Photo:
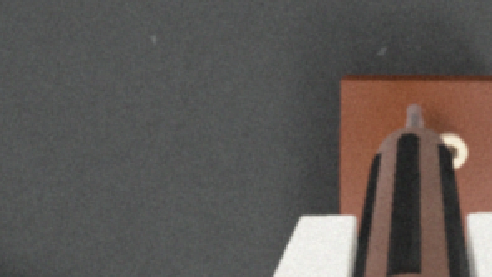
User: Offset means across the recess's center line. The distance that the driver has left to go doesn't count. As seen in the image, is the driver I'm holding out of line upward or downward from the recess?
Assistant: upward
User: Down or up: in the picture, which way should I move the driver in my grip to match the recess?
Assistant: down
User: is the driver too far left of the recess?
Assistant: yes
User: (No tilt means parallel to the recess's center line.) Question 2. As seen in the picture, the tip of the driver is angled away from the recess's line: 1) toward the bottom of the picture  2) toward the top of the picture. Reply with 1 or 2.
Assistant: 2
